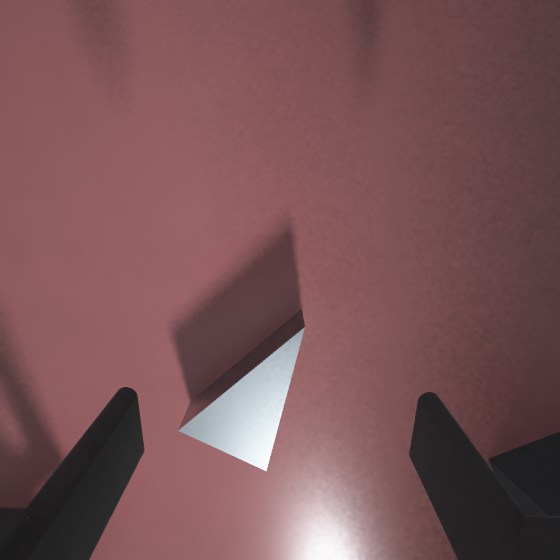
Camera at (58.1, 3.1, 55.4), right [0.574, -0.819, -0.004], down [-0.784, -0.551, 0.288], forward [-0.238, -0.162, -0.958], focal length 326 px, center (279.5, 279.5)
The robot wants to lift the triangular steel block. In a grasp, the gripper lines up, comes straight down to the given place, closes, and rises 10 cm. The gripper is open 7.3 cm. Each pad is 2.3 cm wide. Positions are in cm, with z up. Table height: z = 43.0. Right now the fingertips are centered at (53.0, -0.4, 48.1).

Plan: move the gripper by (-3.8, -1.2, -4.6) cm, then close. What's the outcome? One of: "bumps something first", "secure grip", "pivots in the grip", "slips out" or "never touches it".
secure grip
